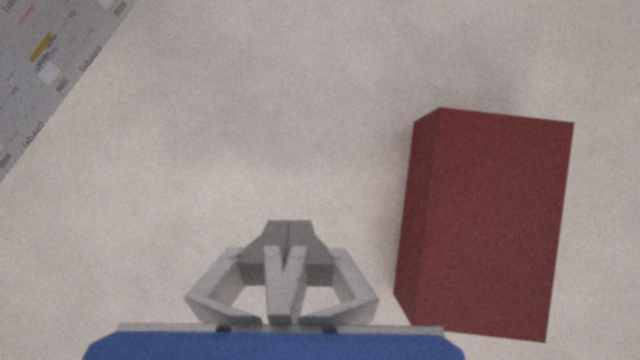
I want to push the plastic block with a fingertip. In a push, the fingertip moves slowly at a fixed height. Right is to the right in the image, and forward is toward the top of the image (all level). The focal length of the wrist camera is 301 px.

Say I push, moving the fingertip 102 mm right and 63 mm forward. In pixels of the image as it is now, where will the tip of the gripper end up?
(514, 95)

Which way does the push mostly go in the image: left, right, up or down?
right

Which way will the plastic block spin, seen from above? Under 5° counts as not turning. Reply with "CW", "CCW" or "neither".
CW
